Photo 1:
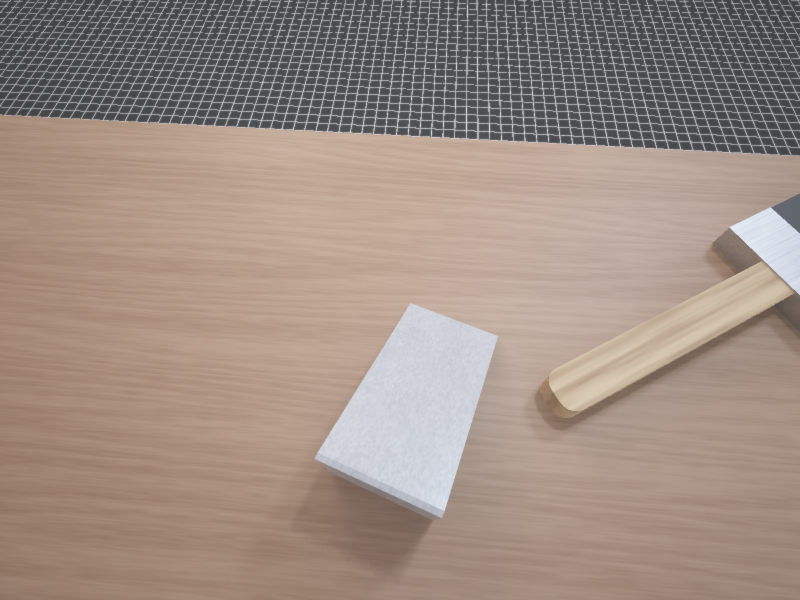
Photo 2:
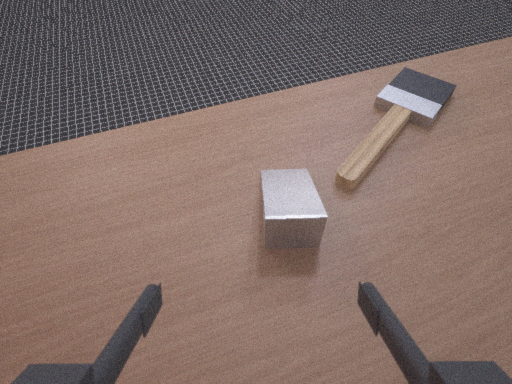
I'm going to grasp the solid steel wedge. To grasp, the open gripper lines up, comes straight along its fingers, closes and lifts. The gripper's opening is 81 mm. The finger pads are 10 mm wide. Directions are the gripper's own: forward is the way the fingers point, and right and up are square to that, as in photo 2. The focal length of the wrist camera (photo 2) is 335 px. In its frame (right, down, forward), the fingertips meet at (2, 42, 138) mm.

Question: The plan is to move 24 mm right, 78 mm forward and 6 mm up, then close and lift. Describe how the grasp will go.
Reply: The fingers miss it, and close on air.

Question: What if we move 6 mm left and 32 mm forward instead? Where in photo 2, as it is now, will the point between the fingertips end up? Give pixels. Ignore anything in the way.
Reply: (247, 262)

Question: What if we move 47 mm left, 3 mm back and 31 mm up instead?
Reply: (137, 225)
